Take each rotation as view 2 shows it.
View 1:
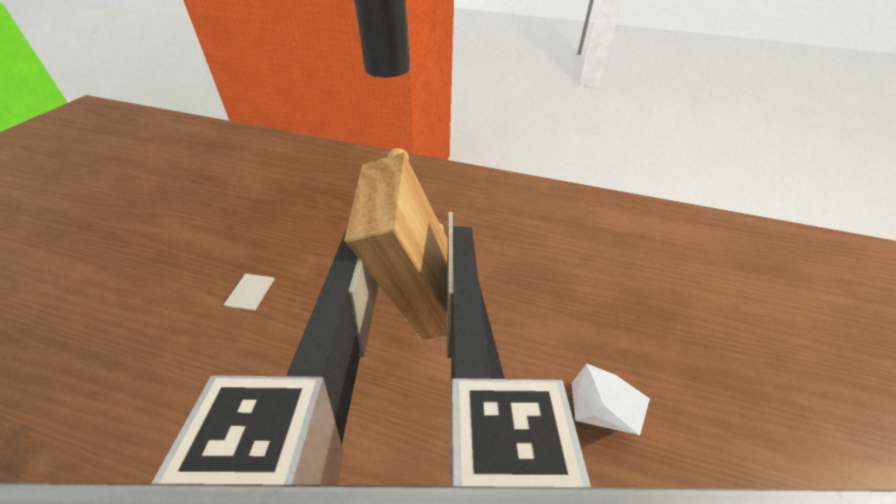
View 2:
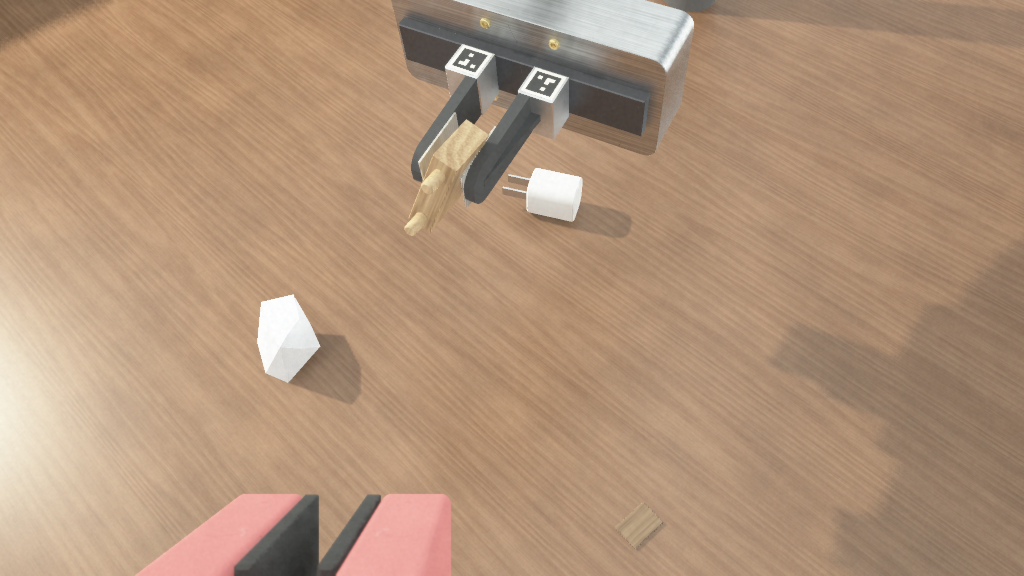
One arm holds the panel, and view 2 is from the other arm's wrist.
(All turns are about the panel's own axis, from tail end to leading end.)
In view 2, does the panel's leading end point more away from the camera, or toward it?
toward

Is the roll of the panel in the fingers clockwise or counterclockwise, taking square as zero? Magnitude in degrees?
20° clockwise
